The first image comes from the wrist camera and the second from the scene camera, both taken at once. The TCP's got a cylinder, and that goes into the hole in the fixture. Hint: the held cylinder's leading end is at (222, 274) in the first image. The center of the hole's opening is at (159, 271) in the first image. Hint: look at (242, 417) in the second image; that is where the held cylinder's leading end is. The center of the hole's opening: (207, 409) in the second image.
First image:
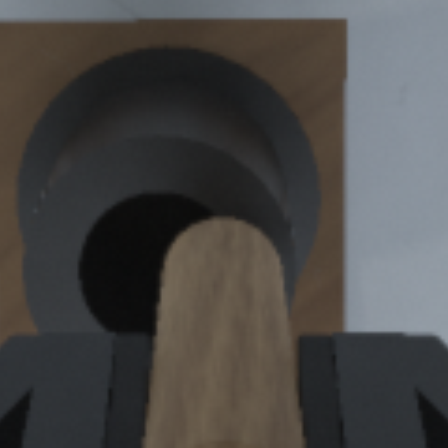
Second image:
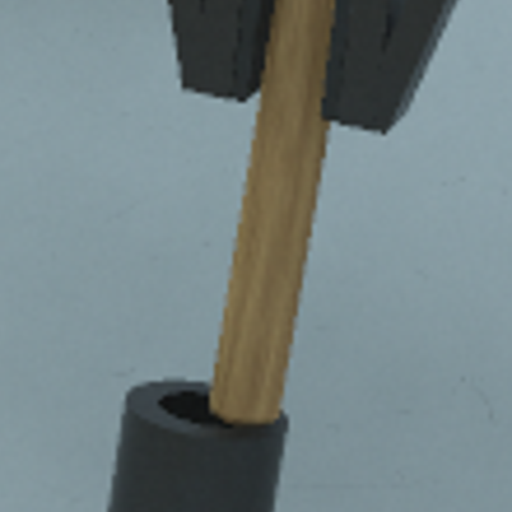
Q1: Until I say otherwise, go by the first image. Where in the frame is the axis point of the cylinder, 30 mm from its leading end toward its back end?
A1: (223, 402)
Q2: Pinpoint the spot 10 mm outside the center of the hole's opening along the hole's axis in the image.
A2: (154, 309)
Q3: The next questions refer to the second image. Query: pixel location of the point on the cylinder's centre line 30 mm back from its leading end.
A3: (302, 68)
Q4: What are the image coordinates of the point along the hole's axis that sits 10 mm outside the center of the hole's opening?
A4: (225, 296)
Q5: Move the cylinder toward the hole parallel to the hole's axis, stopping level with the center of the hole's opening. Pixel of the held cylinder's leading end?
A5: (242, 418)
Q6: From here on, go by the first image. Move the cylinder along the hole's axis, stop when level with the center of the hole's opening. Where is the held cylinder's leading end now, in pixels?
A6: (222, 274)
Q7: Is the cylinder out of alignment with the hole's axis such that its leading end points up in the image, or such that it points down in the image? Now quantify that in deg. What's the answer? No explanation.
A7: Down, 0.5 deg
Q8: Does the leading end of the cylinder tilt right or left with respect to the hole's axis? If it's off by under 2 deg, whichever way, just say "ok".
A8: ok
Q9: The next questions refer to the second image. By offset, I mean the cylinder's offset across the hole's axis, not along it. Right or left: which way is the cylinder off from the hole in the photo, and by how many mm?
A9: Right, 3.1 mm
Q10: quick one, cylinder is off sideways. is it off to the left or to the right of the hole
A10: to the right
